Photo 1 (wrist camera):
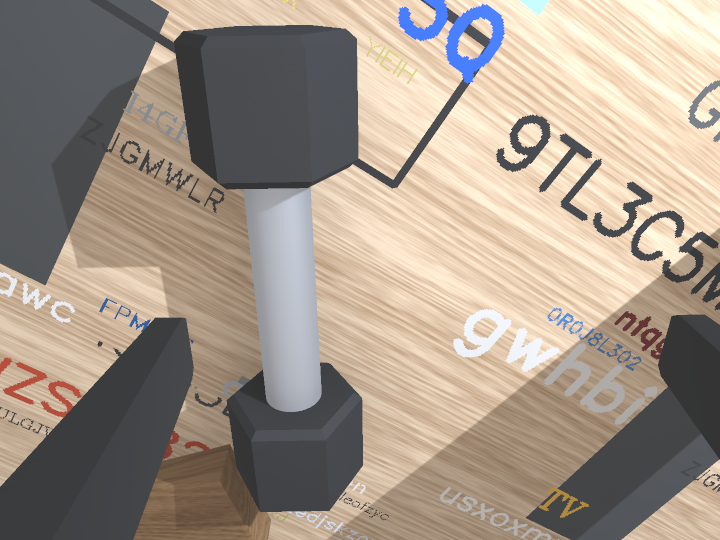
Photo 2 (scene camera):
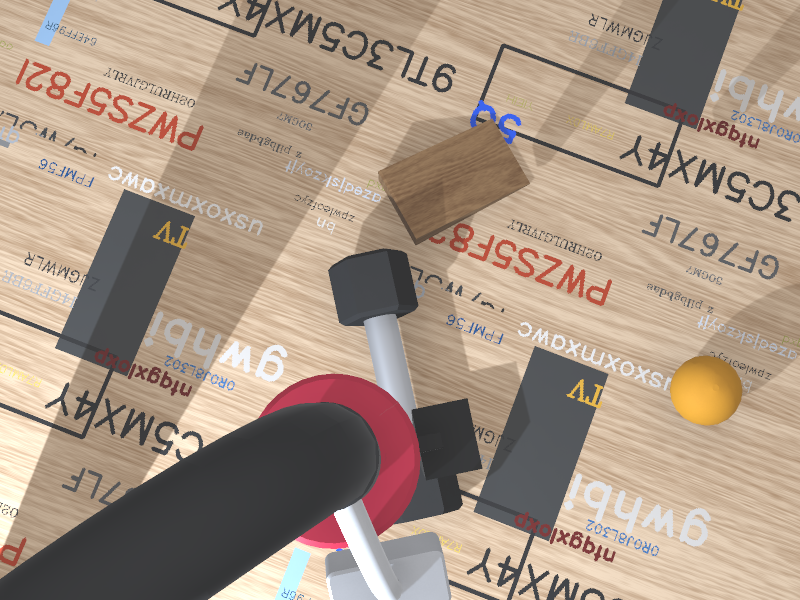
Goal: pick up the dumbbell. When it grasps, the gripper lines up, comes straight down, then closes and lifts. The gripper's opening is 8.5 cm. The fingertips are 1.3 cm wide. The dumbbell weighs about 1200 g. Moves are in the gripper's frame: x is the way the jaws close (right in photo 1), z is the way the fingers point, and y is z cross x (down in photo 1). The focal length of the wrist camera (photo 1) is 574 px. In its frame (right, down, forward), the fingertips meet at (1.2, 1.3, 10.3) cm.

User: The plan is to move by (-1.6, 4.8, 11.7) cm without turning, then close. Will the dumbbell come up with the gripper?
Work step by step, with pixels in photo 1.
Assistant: Open fingertips: (240, 279) and (454, 278)
Their height above the table: 2.1 cm
Way in: clear.
The fingers overlap it by 1.6 cm from their tips.
Width at the pads: 2.4 cm
Once gripped, the pads press on it head-on.
Weight: about 1200 g
Center of mass: (285, 292), 0.4 cm horizontally from the middle of where it's gripped
The pads can hold that.
Answer: Yes.

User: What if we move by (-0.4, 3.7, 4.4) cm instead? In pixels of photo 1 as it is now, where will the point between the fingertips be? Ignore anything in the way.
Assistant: (386, 365)

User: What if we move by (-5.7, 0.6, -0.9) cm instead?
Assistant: (96, 402)

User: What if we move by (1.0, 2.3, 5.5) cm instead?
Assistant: (436, 302)

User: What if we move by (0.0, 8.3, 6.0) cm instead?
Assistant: (394, 448)

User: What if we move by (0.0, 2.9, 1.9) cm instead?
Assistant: (411, 401)
